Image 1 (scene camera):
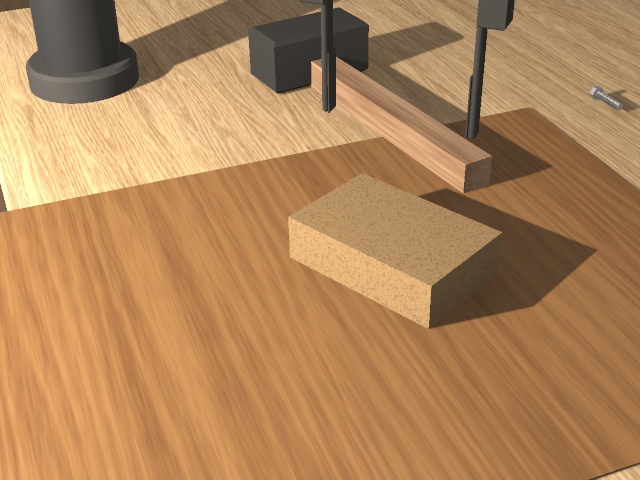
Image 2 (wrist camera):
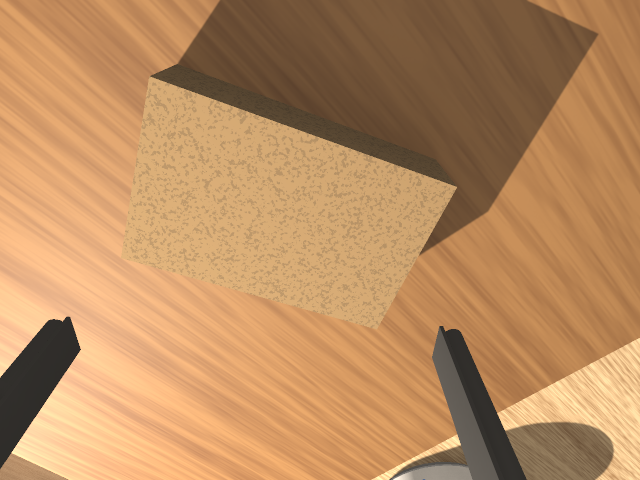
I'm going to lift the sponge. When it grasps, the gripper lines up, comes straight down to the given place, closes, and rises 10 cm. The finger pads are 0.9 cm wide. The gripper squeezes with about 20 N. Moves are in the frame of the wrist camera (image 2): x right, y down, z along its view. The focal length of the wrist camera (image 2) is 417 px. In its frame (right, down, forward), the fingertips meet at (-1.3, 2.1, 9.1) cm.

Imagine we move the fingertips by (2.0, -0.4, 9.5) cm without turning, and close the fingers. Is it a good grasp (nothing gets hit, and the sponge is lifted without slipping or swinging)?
No.

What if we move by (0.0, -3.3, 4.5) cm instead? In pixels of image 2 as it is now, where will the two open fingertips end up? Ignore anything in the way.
(158, 200) and (397, 208)

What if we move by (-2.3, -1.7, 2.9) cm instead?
(52, 249) and (326, 258)
